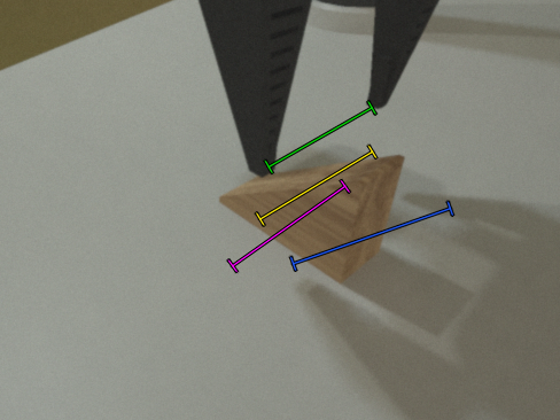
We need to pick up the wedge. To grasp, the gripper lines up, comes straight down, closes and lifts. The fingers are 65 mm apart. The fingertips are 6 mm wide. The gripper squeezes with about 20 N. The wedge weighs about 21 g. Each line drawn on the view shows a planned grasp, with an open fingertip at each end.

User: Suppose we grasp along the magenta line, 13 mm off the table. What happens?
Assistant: It's held firmly, and lifts cleanly.
